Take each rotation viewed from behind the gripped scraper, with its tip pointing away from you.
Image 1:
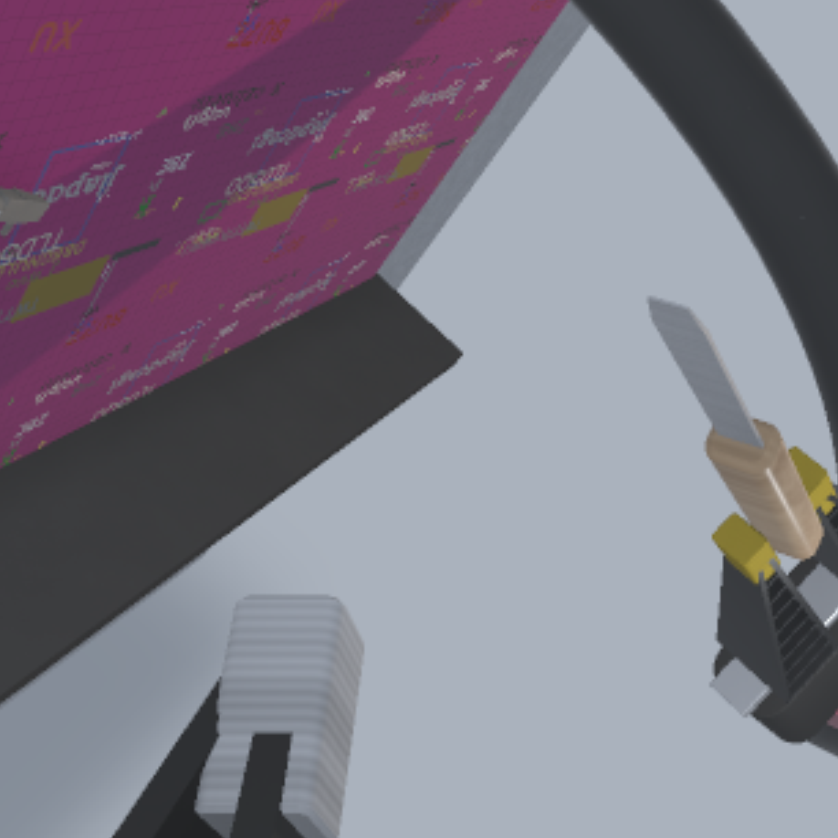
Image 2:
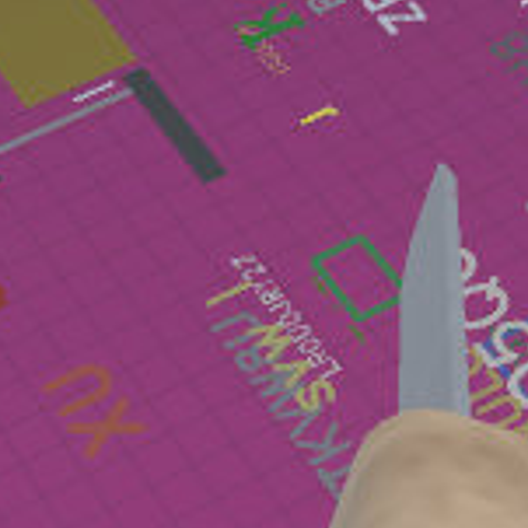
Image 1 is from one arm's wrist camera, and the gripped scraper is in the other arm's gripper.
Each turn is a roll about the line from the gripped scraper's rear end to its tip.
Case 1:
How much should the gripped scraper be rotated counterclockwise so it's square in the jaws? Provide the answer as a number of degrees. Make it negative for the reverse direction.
19.8

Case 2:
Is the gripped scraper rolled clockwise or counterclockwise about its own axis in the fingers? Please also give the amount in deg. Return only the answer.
Clockwise, 19.8°
